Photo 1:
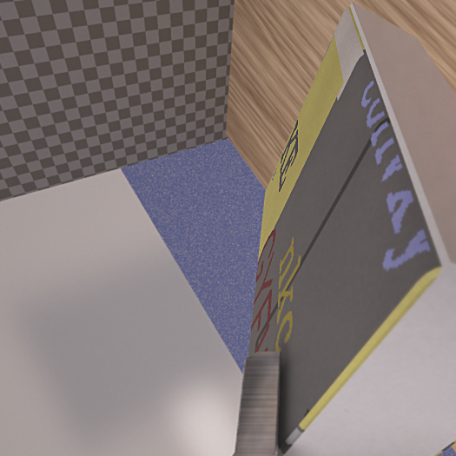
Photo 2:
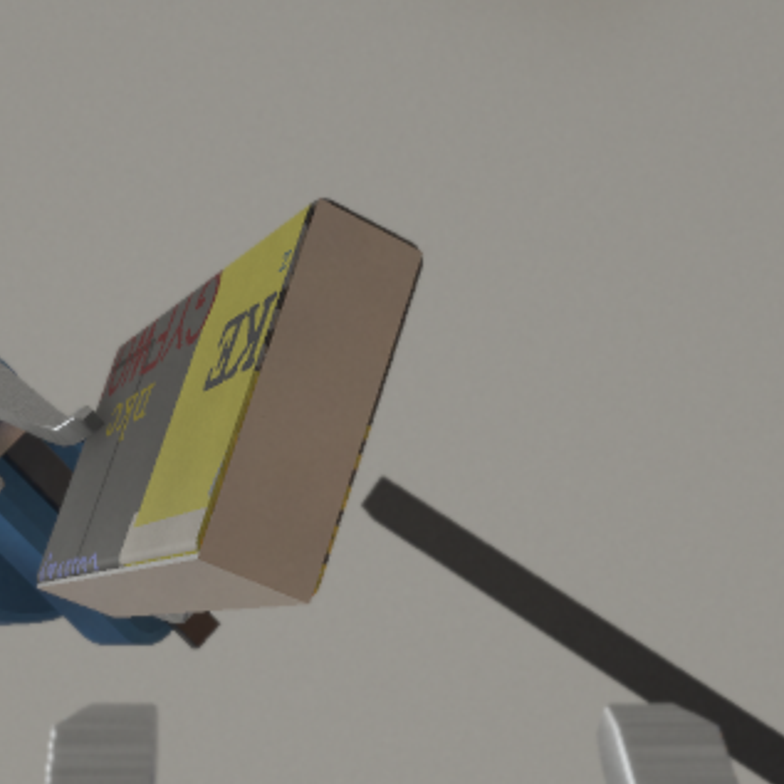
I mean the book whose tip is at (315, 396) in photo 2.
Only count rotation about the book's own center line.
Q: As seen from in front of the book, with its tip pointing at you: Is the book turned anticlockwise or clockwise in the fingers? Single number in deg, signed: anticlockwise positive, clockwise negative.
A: +24
